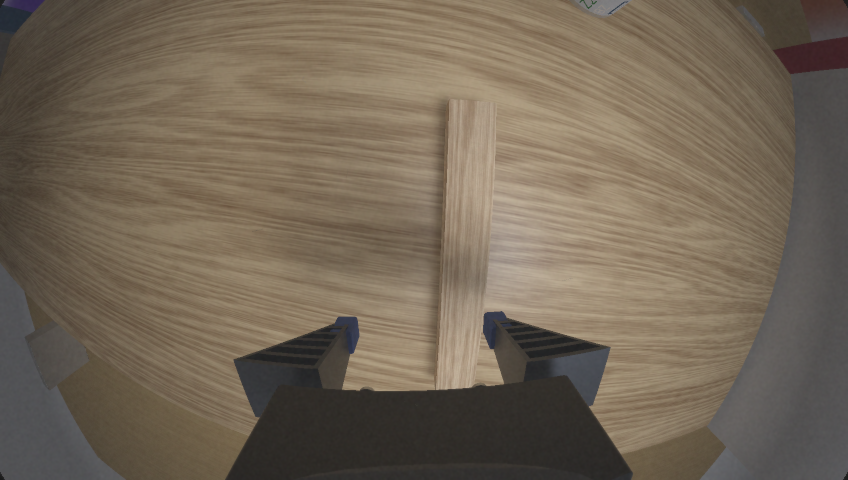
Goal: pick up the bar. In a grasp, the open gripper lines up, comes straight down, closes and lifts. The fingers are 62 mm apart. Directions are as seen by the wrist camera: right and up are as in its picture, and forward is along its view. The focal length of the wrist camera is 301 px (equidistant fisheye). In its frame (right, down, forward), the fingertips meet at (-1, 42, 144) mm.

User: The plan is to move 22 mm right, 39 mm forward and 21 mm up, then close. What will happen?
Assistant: It's held firmly, and lifts cleanly.

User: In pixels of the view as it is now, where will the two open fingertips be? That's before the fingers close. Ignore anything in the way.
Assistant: (407, 276) and (506, 272)

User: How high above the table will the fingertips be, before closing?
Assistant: 11 mm

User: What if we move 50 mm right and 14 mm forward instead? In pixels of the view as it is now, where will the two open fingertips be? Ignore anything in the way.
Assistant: (456, 320) and (561, 311)

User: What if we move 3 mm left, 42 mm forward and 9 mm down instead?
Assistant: (367, 321) and (464, 319)

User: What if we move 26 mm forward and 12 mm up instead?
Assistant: (367, 294) and (475, 291)

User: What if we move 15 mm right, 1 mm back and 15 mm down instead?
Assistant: (389, 357) and (510, 350)
